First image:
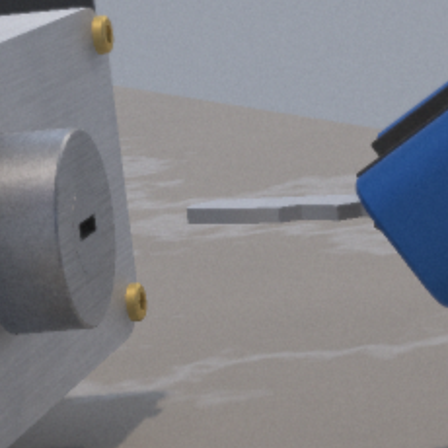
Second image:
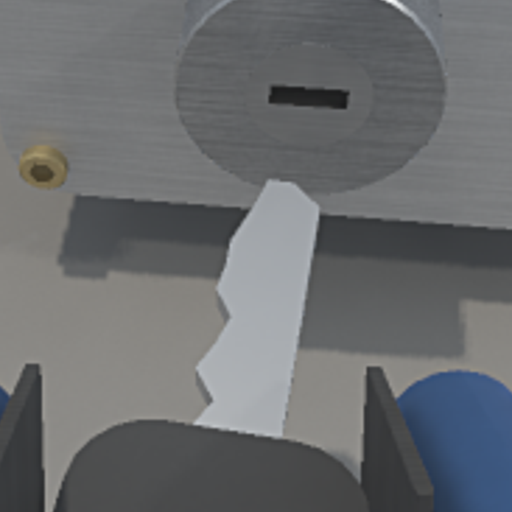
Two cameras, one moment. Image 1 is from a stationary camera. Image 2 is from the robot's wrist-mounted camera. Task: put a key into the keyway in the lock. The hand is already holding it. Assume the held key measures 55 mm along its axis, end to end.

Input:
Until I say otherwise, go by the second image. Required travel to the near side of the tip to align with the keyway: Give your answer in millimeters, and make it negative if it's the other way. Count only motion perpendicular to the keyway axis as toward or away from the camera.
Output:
-1
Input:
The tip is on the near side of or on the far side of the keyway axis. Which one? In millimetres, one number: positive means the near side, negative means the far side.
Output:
1
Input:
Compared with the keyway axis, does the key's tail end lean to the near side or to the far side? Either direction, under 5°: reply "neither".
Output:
neither
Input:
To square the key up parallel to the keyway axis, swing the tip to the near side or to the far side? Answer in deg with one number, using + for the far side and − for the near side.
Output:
1
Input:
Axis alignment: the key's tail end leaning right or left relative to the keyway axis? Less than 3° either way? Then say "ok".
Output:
left
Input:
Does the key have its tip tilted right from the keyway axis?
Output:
yes
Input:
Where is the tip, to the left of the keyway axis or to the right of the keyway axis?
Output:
left
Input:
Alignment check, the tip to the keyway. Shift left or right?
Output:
right
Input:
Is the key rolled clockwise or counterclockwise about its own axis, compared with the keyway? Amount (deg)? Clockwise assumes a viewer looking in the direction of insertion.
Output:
counterclockwise, 1°
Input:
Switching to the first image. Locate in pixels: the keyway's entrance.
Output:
[87, 227]
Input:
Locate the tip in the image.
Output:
[189, 214]
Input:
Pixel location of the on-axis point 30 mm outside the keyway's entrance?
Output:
[276, 211]
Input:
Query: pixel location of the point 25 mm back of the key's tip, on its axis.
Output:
[347, 207]
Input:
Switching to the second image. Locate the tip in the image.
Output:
[280, 189]
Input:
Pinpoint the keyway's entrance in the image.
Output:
[308, 97]
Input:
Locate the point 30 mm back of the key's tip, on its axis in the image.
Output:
[230, 435]
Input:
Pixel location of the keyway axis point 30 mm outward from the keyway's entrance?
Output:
[299, 293]
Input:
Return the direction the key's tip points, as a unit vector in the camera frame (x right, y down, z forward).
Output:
[0.18, -0.72, 0.68]
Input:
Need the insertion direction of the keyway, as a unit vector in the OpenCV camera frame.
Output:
[0.09, -0.71, 0.70]
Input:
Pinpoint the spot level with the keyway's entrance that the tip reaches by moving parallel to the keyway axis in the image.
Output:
[287, 87]
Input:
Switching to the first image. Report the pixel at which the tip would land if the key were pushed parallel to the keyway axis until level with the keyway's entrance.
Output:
[82, 223]
